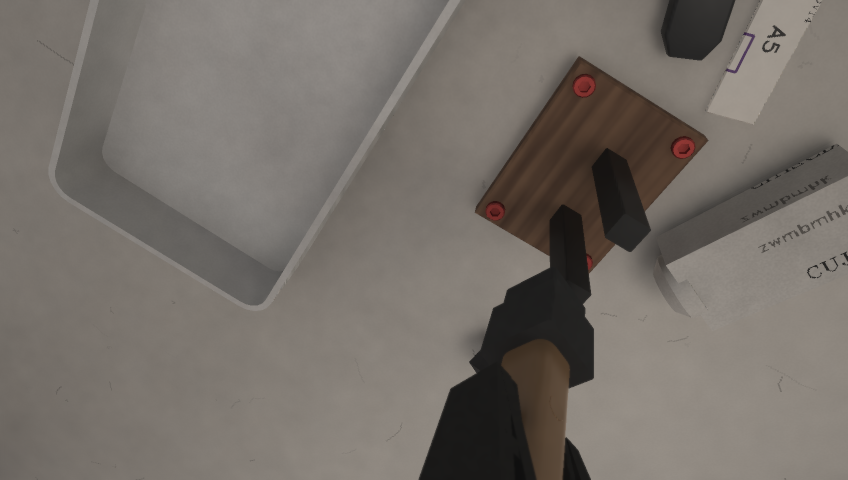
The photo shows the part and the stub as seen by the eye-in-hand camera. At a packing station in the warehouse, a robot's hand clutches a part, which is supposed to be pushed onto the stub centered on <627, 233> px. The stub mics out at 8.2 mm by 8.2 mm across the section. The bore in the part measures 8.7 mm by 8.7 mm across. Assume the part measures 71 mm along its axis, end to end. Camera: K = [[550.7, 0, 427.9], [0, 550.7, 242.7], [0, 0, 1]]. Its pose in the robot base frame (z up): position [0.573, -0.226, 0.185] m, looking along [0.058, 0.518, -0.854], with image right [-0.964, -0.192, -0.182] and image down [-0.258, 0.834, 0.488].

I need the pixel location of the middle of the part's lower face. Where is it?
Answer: (545, 299)
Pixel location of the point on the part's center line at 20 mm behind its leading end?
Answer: (538, 345)
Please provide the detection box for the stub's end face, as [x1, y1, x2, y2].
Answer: [603, 213, 652, 252]
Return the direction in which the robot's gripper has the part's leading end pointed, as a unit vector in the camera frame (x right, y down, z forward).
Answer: [0.26, -0.44, 0.86]
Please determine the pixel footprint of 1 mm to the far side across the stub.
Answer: 3.5
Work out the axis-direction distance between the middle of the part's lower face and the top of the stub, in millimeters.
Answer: 6.9
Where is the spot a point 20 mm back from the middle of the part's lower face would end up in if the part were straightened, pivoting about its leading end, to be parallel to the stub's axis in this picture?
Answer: (545, 349)
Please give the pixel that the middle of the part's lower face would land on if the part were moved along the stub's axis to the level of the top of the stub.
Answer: (545, 285)
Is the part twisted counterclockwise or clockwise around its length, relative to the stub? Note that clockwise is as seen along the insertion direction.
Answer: clockwise
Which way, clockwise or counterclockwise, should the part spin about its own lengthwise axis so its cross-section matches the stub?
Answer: counterclockwise
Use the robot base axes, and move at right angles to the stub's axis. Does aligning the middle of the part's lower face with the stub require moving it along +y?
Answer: no
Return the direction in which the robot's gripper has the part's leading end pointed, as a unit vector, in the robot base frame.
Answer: [-0.09, 0.03, -1.00]
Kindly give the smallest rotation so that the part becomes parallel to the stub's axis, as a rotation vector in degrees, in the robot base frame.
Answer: [-2, -5, 0]
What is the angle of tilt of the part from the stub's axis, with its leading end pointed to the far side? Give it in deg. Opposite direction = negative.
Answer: 3.6
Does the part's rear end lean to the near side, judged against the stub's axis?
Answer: yes
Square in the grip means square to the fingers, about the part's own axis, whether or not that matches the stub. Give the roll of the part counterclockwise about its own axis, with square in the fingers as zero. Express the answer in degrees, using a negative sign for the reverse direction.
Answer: 0.1
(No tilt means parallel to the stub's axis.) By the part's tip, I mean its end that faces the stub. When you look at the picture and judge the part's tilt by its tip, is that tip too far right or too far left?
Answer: The tip is too far right.
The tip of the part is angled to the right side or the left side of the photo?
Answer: It is angled to the right side.
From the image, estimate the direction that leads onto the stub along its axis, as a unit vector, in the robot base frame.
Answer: [0.00, 0.00, -1.00]
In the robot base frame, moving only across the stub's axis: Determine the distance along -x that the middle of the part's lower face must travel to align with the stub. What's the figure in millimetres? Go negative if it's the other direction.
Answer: 14.7
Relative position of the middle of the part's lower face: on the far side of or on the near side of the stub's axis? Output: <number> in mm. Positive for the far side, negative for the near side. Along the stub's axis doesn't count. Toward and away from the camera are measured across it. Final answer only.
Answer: 13.3
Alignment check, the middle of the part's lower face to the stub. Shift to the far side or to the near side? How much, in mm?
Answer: 13.3 mm to the near side
